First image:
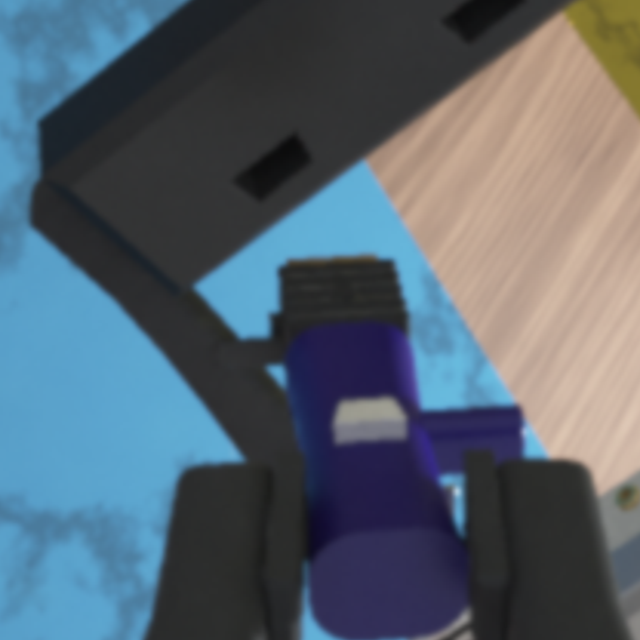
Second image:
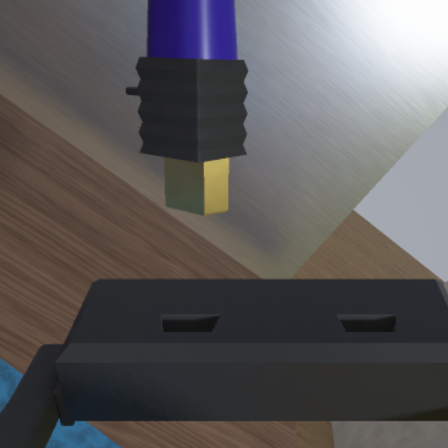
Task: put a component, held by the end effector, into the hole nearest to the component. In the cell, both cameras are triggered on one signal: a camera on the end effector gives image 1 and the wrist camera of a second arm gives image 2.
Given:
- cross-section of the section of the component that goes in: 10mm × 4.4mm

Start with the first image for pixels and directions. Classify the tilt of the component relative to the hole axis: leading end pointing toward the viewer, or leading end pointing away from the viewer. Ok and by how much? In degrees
11° away
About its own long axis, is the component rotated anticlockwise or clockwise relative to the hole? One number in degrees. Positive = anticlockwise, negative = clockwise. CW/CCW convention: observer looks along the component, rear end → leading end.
-37
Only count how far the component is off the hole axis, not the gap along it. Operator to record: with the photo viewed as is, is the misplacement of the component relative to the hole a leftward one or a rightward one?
Rightward
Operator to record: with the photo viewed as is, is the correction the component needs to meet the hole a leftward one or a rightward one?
Leftward
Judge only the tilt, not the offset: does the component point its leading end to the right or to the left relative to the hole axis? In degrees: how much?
3° right
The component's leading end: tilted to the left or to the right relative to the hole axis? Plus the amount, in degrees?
3° right
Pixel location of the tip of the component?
(331, 273)
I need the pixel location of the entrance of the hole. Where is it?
(273, 170)
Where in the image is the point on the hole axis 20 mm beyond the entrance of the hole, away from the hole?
(300, 264)
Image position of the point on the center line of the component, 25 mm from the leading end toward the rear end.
(353, 388)
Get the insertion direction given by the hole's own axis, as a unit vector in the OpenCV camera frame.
[-0.20, -0.59, 0.79]
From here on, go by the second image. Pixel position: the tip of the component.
(194, 208)
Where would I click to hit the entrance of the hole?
(188, 323)
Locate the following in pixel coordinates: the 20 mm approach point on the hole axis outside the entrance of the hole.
(180, 221)
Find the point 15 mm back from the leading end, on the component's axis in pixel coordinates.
(192, 108)
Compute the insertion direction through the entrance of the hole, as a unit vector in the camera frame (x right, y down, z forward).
[0.00, 0.85, 0.53]
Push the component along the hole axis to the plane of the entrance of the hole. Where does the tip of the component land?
(202, 328)
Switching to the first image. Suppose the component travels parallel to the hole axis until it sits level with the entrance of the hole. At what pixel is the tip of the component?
(298, 165)
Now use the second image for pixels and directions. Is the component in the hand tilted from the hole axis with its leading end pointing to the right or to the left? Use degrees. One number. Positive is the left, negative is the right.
3
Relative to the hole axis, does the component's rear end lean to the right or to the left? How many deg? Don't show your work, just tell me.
3° right
